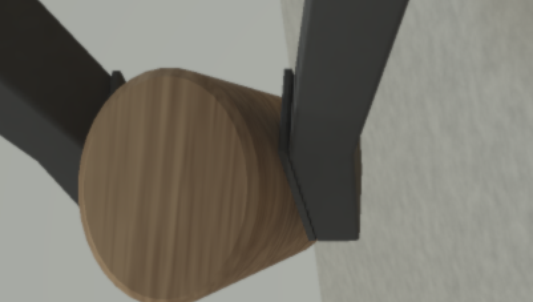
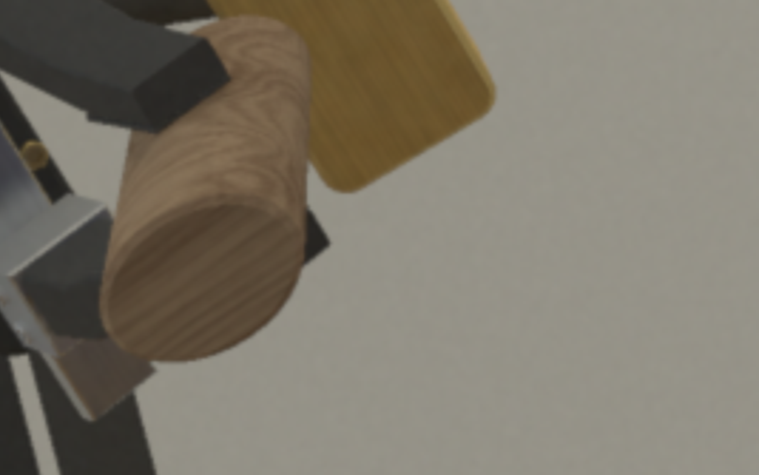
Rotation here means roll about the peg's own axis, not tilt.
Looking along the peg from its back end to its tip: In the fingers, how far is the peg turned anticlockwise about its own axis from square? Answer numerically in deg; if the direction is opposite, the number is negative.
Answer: -7
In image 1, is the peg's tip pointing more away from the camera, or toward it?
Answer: Away
